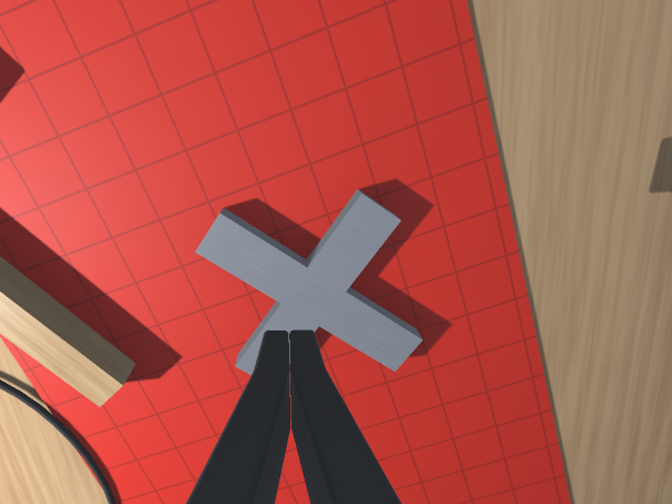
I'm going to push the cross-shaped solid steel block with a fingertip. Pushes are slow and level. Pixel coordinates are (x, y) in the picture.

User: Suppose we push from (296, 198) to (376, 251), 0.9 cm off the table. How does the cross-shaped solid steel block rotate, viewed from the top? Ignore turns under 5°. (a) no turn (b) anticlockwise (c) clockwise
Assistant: c
